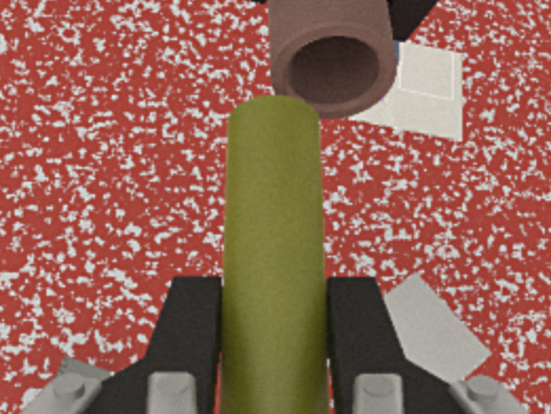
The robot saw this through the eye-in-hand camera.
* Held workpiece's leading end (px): (273, 124)
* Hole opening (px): (333, 75)
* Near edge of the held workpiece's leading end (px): (269, 95)
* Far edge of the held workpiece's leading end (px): (277, 150)
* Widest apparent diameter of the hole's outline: 93 px
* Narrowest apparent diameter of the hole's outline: 67 px
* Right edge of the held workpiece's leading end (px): (319, 121)
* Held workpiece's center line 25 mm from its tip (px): (273, 228)
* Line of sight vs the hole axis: 44 deg
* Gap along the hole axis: 0.011 m
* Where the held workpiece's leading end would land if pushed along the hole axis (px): (272, 88)
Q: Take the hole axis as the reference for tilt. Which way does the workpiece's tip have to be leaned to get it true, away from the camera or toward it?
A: Away
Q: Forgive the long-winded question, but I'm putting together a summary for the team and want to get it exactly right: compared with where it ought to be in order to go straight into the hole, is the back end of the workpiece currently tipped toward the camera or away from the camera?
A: Away
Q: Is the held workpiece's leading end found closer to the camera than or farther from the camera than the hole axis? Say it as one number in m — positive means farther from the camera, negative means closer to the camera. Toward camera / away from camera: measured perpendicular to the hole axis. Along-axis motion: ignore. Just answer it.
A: 0.002
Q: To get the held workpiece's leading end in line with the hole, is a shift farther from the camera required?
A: No
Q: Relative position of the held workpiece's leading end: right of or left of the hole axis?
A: Left
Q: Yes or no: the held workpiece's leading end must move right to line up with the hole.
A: Yes
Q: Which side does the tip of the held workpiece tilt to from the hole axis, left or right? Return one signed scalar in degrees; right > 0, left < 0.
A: 2
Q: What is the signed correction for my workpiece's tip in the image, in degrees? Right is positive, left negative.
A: -2°
